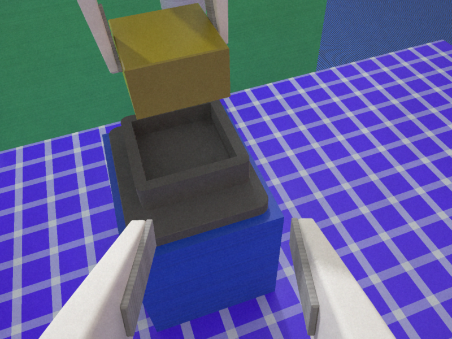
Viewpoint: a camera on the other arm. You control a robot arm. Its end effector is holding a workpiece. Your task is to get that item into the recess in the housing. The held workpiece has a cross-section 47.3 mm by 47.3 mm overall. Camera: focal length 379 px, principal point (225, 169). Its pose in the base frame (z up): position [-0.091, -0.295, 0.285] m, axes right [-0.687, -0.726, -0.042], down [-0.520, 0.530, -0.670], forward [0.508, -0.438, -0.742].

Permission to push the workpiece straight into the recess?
Yes. It's lined up and straight, so guide it straight in.
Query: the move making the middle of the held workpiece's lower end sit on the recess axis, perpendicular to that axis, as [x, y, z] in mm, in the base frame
[1.1, 0.2, 0.0]
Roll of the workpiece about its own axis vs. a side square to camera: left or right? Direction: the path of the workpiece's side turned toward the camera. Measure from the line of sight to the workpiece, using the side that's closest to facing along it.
Right
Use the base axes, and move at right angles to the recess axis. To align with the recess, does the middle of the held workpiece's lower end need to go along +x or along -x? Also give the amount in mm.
+x, 1.1 mm
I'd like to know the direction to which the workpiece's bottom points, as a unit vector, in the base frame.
[0.02, 0.00, -1.00]
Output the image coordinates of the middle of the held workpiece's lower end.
(172, 82)
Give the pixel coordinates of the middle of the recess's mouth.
(181, 138)
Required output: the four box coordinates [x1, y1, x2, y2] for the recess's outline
[131, 102, 237, 181]
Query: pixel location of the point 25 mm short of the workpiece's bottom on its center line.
(166, 38)
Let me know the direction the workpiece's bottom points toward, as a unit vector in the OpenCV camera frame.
[0.03, 0.66, 0.75]
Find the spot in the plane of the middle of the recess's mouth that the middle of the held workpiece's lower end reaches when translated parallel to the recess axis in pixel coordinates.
(182, 138)
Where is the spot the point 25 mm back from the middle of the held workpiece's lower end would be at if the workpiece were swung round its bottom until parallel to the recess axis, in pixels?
(165, 38)
